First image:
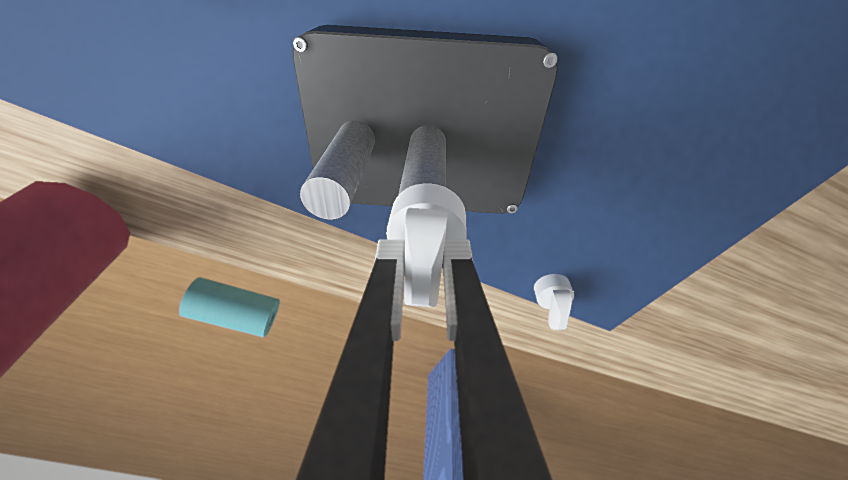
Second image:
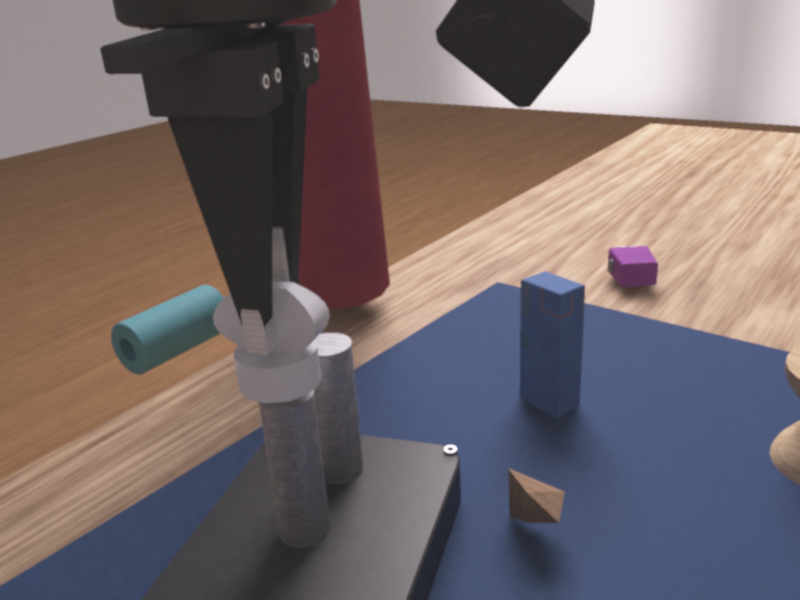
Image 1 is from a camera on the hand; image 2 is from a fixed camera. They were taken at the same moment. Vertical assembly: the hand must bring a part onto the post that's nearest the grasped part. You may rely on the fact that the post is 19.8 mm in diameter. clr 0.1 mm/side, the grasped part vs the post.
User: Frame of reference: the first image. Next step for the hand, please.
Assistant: Move the part 3.1 mm left. Then push it straight on.
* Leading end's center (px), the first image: (428, 215)
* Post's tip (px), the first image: (421, 205)
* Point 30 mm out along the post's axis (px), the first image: (416, 256)
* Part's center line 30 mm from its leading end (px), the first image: (422, 270)
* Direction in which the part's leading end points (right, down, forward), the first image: [0.07, -0.64, 0.77]
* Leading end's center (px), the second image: (280, 382)
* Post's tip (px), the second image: (286, 393)
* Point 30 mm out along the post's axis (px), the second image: (275, 317)
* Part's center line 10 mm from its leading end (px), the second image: (276, 357)
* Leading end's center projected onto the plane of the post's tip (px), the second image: (282, 398)
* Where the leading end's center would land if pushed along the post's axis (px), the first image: (429, 206)
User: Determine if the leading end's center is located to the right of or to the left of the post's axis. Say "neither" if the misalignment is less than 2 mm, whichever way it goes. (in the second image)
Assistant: neither
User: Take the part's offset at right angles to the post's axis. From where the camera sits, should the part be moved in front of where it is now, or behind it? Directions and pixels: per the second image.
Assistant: behind
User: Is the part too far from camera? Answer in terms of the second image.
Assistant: No
